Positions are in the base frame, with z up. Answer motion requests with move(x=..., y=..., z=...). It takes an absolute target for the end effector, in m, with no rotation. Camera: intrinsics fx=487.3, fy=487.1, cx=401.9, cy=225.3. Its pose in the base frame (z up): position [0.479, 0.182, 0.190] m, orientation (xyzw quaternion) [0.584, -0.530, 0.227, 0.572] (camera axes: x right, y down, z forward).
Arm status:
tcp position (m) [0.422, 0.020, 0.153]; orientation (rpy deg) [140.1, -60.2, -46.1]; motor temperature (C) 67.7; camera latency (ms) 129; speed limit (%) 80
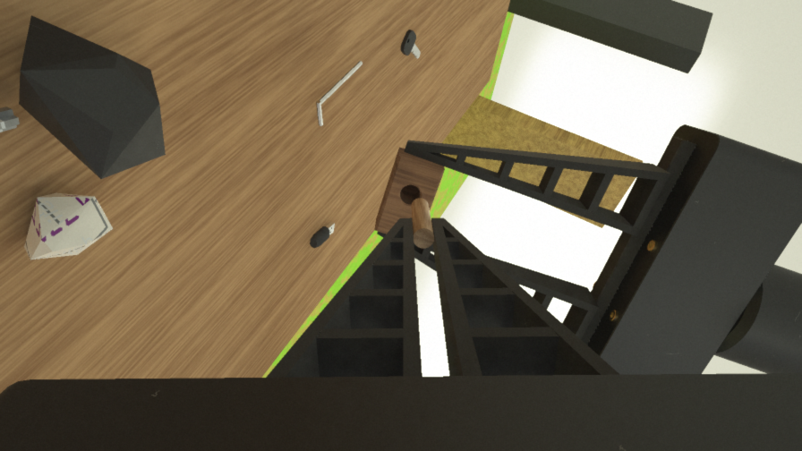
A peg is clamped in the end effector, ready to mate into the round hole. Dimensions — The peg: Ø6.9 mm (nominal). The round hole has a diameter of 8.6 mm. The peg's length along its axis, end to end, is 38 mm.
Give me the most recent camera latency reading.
129 ms

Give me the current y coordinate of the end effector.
0.020 m

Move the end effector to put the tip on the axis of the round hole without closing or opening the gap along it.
move(x=0.422, y=0.022, z=0.149)

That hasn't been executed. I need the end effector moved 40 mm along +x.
move(x=0.462, y=0.020, z=0.153)
